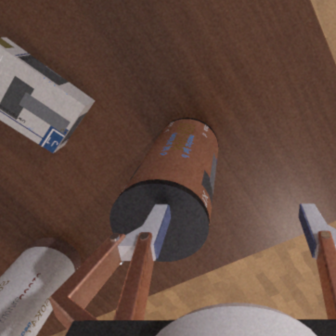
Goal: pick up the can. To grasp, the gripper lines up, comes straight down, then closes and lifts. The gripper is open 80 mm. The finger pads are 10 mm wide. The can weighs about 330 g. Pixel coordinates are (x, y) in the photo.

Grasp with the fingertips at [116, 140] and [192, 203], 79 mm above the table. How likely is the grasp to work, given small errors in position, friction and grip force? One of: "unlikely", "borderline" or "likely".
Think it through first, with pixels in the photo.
Way in: a finger hits the can at [188, 240].
Answer: unlikely
